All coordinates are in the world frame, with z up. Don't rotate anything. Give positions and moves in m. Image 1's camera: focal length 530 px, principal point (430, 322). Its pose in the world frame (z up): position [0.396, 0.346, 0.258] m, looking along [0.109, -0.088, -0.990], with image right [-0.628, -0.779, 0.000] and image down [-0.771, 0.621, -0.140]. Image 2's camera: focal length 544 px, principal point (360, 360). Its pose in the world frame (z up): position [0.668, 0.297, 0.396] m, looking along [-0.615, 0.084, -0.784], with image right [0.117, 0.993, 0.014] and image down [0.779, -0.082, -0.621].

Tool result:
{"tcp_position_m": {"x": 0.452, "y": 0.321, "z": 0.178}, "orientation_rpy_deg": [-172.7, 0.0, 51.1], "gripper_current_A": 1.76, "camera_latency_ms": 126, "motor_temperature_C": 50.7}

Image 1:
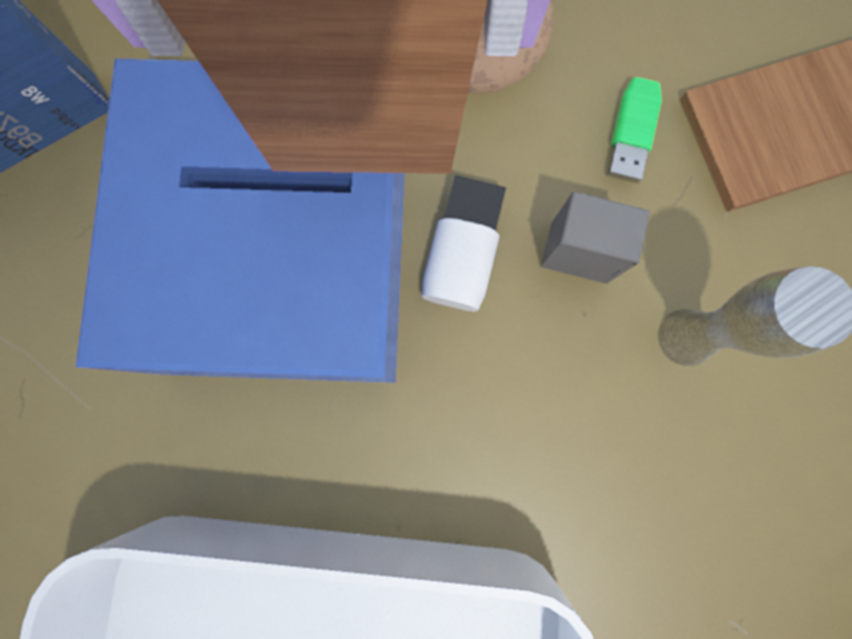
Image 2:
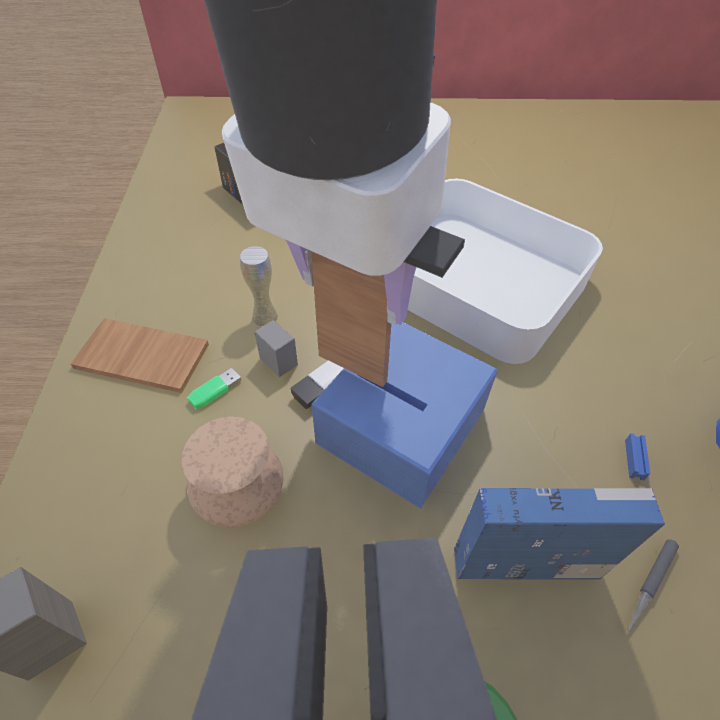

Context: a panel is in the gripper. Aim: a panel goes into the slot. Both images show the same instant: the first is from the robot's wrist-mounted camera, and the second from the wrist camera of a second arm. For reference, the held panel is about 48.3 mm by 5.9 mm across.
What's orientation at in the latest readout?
[-172.7, 0.0, 51.1]

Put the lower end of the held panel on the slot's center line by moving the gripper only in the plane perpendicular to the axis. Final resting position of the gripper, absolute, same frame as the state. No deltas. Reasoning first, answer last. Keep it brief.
Now at {"x": 0.452, "y": 0.321, "z": 0.178}
Move by {"x": 0.015, "y": 0.024, "z": 0.000}
x: 0.452 + 0.015 = 0.467
y: 0.321 + 0.024 = 0.345
z: 0.178 + 0.000 = 0.178
=> {"x": 0.467, "y": 0.345, "z": 0.178}

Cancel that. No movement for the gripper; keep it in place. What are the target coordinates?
{"x": 0.452, "y": 0.321, "z": 0.178}
